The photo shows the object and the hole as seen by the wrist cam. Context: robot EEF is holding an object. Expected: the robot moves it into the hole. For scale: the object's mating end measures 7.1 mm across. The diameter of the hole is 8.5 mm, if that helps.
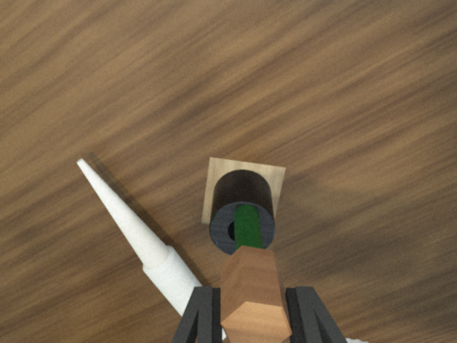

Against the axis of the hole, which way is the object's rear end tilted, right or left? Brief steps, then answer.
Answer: Tip at (246, 215)
30 mm back along its center line: (252, 284)
If it were straight, that would be at (247, 285)
The difference has a component of 5.3 px right
At about 4.42 px/mm, that's 5.3 / 4.42 = 1.2 mm
Its rear end leans asin(1.2 / 30) = 2° that way, so its tip points left
So: Right

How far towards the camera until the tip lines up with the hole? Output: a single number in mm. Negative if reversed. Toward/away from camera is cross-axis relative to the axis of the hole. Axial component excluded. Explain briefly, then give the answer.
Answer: Tip at (246, 215), hole at (242, 231)
Gap along the axis ≈ 0.3 mm
Pushed straight in, it lands at (246, 215)
Its miss has a component of 16.0 px closer to the camera
Scale that way ≈ 2.95 px/mm
Offset = 16.0 / 2.95 = 5.4 mm
So: -5.4

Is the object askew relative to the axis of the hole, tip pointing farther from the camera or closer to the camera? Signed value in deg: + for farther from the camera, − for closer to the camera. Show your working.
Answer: If it were straight, the object would be seen about 32° from end-on
It's seen about 31° from end-on
Its rear end leans 32 - 31 = 1° closer to the camera, so its tip points farther from the camera
So: 1

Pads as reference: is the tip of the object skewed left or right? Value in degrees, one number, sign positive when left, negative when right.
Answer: 0

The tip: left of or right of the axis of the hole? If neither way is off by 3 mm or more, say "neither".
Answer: neither
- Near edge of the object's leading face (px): (246, 204)
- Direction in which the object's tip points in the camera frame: [-0.01, -0.44, 0.90]
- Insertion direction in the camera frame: [0.03, -0.44, 0.90]
